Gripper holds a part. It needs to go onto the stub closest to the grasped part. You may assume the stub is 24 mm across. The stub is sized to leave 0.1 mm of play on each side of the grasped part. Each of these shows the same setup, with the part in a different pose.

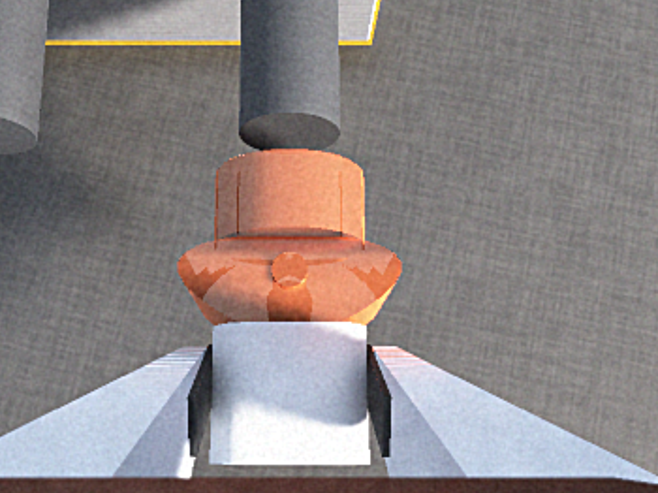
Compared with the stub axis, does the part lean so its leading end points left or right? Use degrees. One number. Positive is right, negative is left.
0
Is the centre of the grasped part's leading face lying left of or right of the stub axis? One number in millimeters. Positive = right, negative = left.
0.0
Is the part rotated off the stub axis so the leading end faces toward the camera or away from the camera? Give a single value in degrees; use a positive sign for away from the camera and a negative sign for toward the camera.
0
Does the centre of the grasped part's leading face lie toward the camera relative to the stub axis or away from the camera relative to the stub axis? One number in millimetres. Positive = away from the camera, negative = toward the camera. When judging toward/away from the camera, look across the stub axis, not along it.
0.0
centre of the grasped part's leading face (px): [289, 176]
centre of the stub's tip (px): [289, 134]
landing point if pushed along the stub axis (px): [289, 134]
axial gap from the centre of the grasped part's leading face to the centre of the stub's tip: 10.6 mm

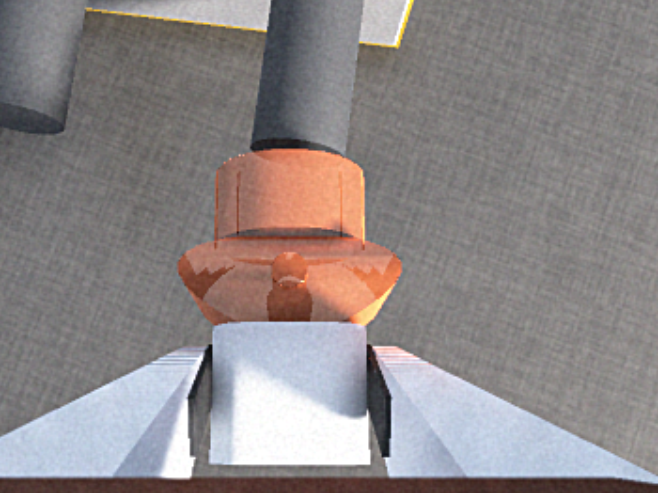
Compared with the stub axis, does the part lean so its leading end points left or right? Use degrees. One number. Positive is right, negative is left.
-7
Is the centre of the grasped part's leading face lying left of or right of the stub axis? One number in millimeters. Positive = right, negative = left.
-1.1
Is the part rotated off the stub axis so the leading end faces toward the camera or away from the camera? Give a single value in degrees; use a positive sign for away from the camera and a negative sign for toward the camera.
6
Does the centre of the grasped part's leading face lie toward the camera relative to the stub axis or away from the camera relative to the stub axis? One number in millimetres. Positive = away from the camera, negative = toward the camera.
-13.6
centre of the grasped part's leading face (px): [289, 176]
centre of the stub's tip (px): [297, 153]
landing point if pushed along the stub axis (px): [294, 136]
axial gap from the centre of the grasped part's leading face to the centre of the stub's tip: 9.7 mm

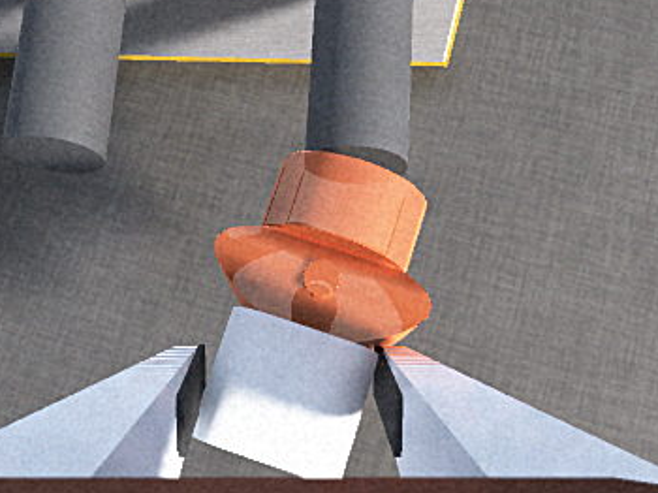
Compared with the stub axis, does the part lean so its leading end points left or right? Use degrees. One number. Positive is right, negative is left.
15
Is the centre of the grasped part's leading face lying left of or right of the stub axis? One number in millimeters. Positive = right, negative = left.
0.0
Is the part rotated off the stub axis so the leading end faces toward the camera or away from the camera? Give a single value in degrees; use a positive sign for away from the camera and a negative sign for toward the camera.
-1
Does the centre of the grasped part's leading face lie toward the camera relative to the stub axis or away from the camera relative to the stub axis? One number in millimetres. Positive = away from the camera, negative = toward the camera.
0.0
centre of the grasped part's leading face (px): [354, 184]
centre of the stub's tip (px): [355, 166]
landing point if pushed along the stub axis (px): [355, 166]
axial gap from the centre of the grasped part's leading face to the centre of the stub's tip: 4.5 mm

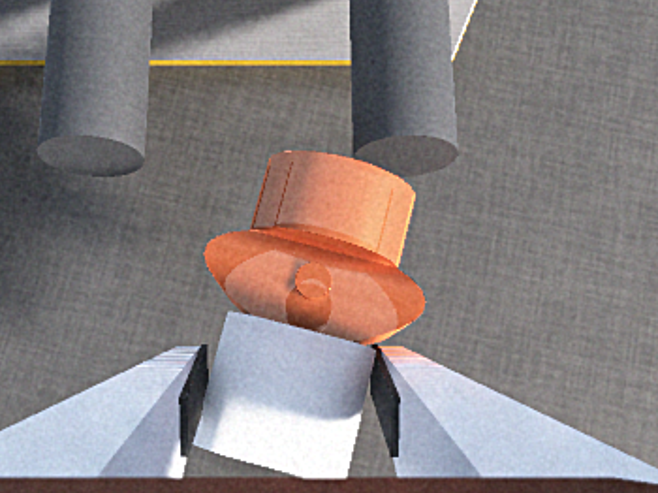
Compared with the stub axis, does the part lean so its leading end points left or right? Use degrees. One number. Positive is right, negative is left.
15
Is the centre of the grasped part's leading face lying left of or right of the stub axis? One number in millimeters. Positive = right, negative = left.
-14.6
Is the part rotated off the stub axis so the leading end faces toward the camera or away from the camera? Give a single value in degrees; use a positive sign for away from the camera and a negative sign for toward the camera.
-4
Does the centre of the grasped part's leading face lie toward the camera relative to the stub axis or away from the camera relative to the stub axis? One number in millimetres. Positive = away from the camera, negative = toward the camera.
-2.1
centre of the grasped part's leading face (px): [341, 179]
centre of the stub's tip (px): [404, 157]
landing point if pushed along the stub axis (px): [341, 156]
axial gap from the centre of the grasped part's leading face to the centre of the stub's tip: 5.6 mm
